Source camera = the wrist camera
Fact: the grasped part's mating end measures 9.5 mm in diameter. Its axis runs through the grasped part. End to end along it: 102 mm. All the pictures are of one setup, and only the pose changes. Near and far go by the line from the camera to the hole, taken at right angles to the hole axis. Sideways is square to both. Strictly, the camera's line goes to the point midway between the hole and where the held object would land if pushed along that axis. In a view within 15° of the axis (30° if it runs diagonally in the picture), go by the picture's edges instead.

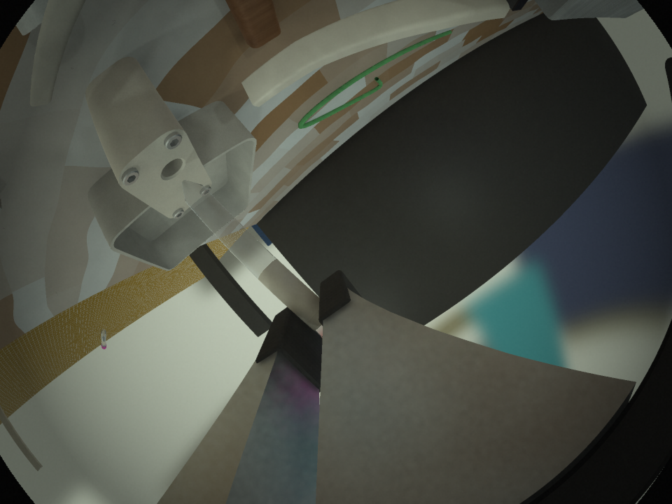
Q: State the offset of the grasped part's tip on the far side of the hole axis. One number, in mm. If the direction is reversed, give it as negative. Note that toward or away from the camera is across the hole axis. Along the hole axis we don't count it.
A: +1.9
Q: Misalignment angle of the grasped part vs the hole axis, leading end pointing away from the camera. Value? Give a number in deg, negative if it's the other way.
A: +10
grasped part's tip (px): [184, 182]
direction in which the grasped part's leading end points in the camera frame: [-0.74, -0.67, 0.03]

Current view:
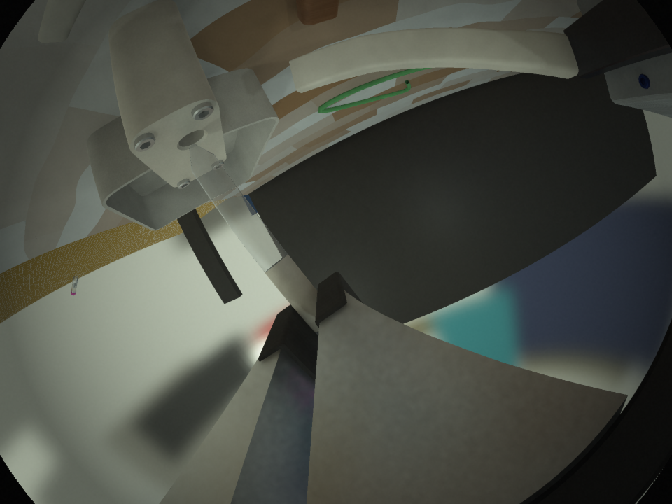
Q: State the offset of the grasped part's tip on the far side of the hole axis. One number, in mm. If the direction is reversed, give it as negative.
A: -1.8
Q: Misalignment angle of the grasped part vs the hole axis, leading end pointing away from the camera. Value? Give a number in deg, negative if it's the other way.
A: +6
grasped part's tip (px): [192, 145]
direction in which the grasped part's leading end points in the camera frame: [-0.60, -0.79, -0.16]

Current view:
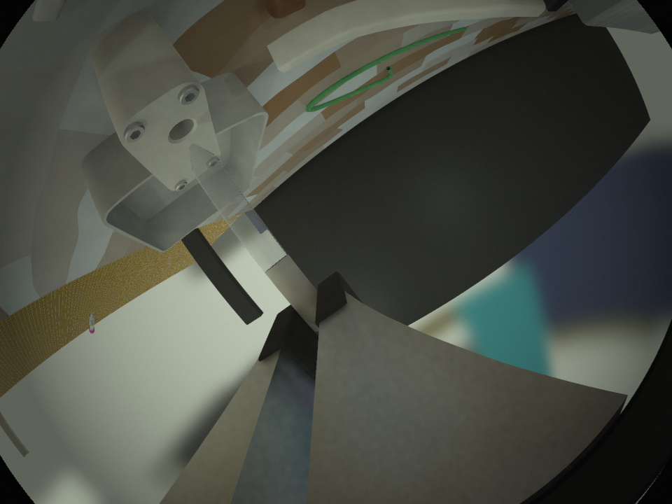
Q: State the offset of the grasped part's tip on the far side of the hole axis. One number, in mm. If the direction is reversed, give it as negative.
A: 0.0
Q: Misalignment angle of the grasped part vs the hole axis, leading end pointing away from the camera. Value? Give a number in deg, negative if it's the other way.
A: 0
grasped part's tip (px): [192, 145]
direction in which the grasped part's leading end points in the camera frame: [-0.60, -0.79, -0.16]

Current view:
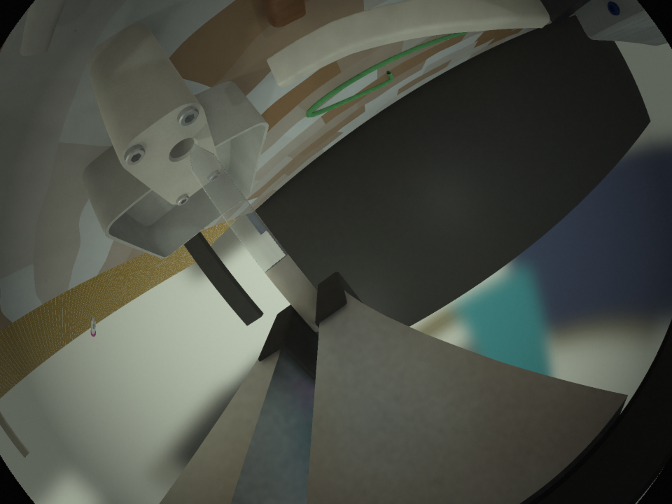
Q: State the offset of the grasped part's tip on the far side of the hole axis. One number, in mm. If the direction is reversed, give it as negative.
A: -2.2
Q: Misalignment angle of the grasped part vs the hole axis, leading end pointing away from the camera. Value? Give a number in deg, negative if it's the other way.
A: 0
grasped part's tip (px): [192, 145]
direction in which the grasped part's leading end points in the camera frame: [-0.60, -0.79, -0.16]

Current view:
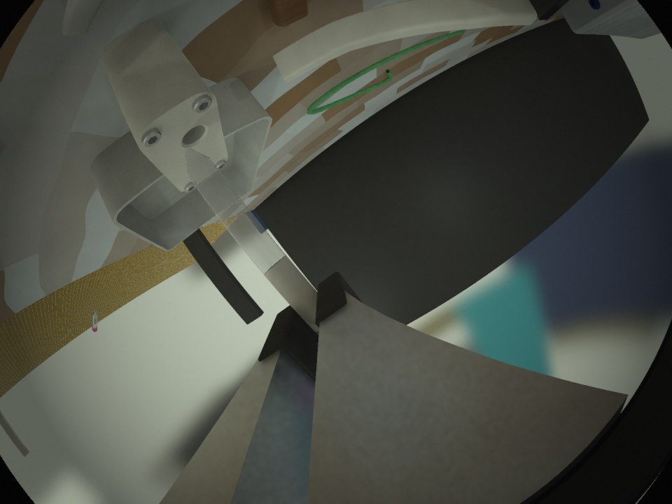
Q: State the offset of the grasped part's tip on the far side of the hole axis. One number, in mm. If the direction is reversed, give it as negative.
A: -6.6
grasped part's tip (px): [187, 150]
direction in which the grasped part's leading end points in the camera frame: [-0.62, -0.77, -0.16]
